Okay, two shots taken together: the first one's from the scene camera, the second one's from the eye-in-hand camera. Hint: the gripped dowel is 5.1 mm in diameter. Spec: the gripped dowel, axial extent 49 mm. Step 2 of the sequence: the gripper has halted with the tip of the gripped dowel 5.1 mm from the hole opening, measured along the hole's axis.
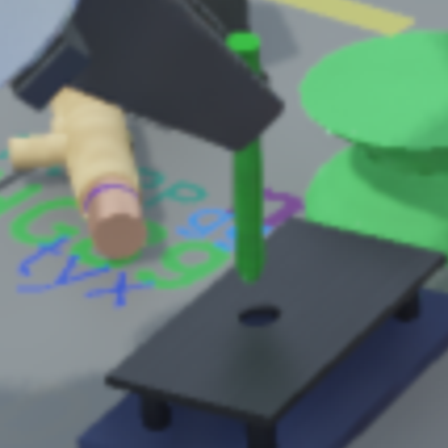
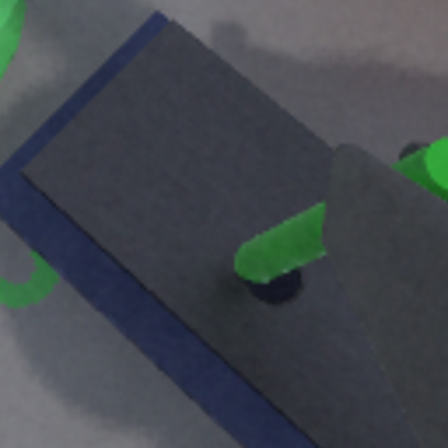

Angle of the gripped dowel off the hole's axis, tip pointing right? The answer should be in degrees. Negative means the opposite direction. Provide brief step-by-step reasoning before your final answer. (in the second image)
Tip at (246, 266)
30 mm back along its center line: (356, 212)
If it were straight, that would be at (307, 212)
The difference has a component of 49.8 px right
At about 9.97 px/mm, that's 49.8 / 9.97 = 5.0 mm
Its tail end leans asin(5.0 / 30) = 10° that way, so its tip points left
So: -10
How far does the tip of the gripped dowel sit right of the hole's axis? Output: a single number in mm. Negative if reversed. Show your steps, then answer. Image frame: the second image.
Tip at (246, 266), hole at (274, 274)
Gap along the axis ≈ 5.1 mm
Pushed straight in, it lands at (238, 273)
Its miss has a component of 35.7 px left
Scale that way ≈ 8.04 px/mm
Offset = 35.7 / 8.04 = 4.4 mm
So: -4.4
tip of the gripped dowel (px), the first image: (250, 276)
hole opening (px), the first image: (258, 314)
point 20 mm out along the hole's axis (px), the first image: (250, 212)
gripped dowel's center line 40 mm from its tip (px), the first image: (245, 87)
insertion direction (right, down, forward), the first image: [-0.04, 0.86, 0.50]
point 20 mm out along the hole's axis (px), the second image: (314, 243)
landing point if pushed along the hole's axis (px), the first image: (252, 302)
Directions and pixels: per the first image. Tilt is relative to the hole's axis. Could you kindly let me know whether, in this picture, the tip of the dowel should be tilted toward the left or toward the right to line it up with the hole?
The tip should be tilted toward the right.
